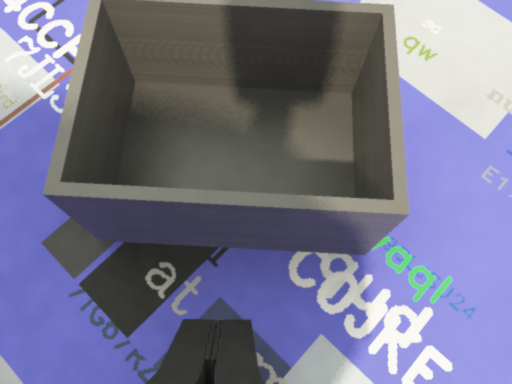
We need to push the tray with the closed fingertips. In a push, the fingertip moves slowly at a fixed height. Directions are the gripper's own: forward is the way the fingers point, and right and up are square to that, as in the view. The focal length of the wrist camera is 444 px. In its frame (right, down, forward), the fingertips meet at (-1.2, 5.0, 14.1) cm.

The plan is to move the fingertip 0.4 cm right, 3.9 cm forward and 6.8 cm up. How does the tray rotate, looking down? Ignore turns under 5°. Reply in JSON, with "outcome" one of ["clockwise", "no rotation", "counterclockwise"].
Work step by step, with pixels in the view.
The push goes from (217, 349) to (235, 130).
In the view, it goes mostly up.
The center of mass is at (237, 137). Projected to the push's height, it's at (237, 143).
The push's line passes through the center of mass.
Pushing up, through the center of mass, slides it with almost no turn.
Answer: {"outcome": "no rotation"}
